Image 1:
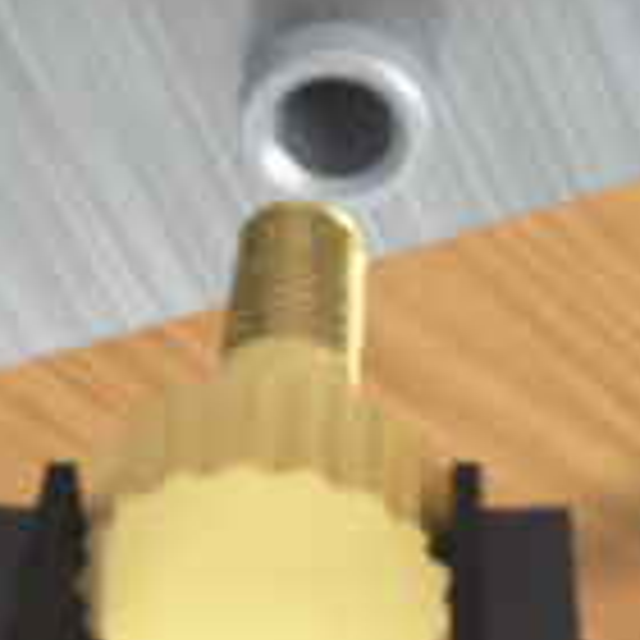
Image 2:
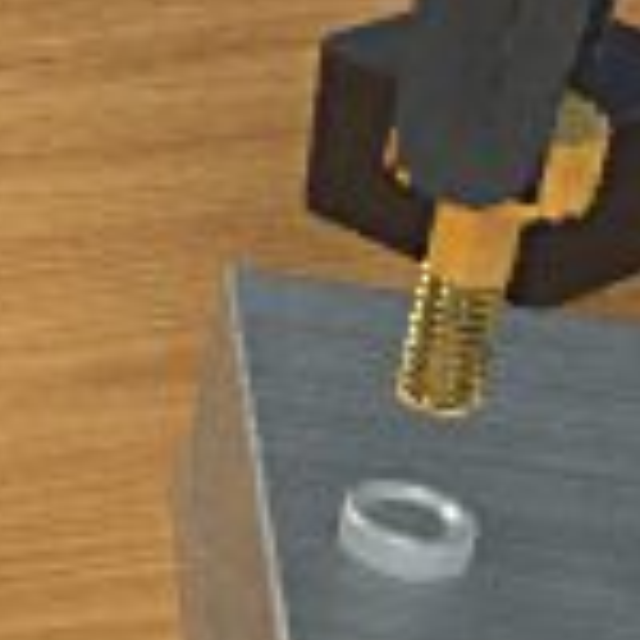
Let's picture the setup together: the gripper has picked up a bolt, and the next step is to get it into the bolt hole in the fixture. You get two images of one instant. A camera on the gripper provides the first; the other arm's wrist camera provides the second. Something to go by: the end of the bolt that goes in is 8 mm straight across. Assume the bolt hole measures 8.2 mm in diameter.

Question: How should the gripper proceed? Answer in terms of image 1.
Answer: Move the bolt 1.3 mm to the right. Then guide it straight in.
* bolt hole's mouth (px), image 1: (332, 136)
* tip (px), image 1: (301, 246)
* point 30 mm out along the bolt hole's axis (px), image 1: (304, 443)
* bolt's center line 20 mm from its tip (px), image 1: (277, 467)
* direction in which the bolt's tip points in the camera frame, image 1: [0.00, -0.43, 0.90]
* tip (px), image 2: (436, 397)
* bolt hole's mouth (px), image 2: (411, 511)
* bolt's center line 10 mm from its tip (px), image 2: (459, 303)
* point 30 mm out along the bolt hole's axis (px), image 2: (478, 228)
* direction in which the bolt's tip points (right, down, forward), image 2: [-0.15, 0.91, 0.38]
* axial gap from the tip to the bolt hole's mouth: 11.6 mm
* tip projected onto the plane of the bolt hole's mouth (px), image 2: (411, 504)
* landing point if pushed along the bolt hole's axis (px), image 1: (312, 140)
